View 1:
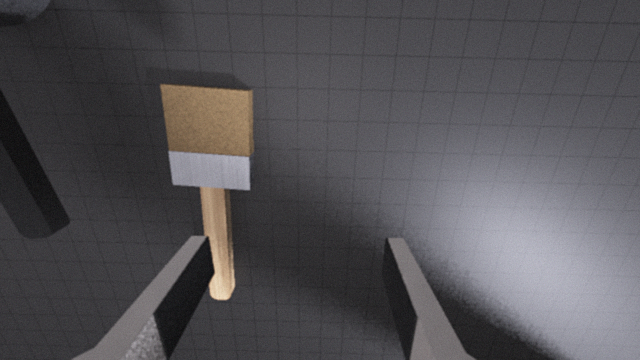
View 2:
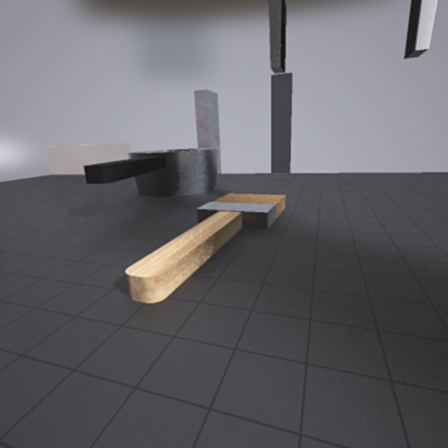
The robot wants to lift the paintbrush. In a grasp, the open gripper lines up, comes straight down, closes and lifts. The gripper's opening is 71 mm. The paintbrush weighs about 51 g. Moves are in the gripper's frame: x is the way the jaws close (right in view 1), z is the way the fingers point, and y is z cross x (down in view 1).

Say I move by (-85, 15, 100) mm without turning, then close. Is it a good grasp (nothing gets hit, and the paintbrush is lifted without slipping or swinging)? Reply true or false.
false
